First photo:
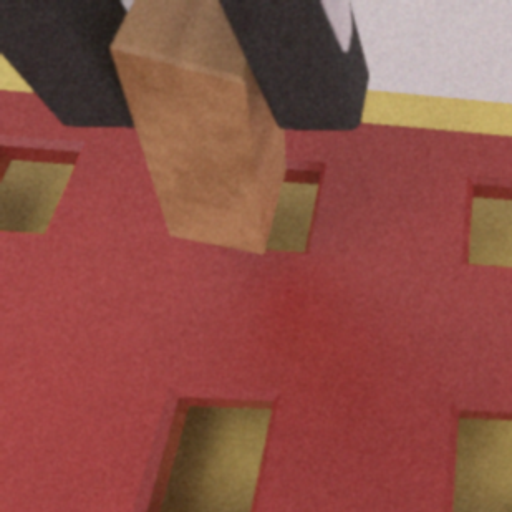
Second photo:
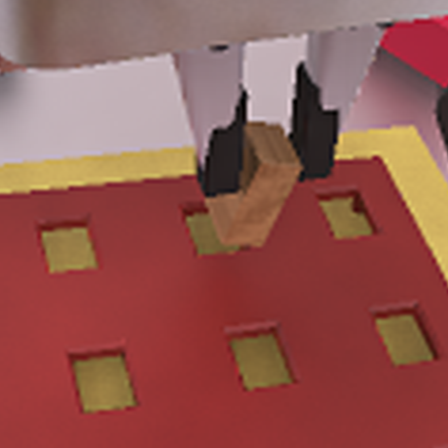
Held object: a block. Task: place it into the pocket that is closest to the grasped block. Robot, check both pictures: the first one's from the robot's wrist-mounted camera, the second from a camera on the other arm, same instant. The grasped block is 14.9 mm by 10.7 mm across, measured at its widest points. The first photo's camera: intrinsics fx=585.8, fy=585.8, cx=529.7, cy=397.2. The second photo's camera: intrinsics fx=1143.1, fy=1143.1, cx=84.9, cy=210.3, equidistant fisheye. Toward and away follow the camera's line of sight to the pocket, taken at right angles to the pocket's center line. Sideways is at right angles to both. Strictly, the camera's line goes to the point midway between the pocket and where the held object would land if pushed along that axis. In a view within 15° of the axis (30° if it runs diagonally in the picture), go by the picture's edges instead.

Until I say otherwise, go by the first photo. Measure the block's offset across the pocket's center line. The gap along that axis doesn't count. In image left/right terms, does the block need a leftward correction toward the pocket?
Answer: No
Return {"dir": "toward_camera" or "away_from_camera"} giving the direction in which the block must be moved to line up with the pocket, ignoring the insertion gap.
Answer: {"dir": "away_from_camera"}
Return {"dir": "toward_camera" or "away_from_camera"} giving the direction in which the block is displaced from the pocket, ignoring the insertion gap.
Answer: {"dir": "toward_camera"}
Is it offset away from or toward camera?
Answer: Toward
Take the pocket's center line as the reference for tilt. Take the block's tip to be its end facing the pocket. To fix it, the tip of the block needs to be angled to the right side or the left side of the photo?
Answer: It needs to be angled to the right side.
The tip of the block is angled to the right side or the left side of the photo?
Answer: It is angled to the left side.
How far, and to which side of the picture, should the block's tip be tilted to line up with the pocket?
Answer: 12° to the right
